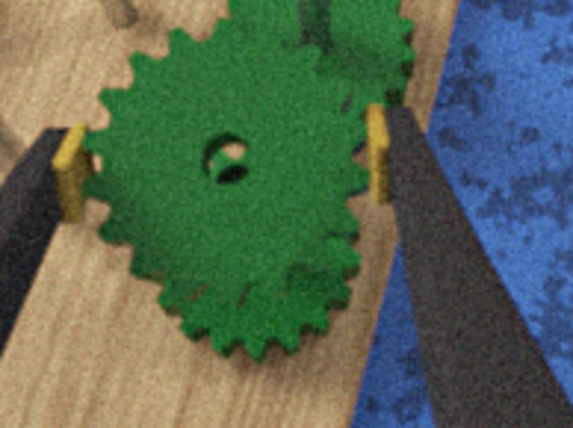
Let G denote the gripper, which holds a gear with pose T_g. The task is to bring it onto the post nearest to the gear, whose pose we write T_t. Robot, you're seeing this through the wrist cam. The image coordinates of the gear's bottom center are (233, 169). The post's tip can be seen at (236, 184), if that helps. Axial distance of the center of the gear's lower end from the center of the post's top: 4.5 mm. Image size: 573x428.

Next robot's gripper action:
Swing the gear's back end 3° right and 10° farther from the camera, pivoting on its bottom. Move the gear 0.1 cm closer to the camera. Then slide it straight on.
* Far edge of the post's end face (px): (230, 164)
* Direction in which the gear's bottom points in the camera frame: [-0.03, 0.19, 0.98]
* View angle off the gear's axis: 9°
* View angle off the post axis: 17°
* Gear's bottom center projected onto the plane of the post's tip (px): (236, 178)
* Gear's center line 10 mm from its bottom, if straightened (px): (227, 146)
